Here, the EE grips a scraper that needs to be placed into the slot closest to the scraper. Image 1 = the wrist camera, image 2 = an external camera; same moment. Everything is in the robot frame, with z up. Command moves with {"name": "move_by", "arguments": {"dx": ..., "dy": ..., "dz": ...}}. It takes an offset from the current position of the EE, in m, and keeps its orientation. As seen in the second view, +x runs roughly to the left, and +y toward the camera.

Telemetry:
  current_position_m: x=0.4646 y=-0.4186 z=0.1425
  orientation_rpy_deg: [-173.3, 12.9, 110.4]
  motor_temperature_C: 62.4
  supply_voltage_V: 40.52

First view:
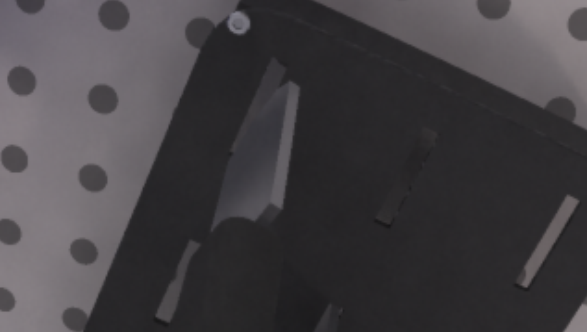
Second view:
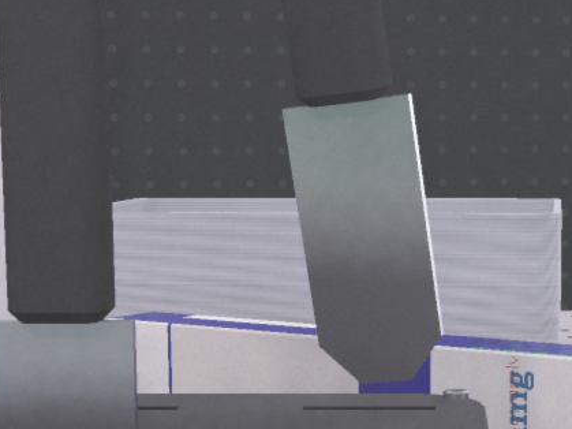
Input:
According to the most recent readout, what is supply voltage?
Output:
40.52 V
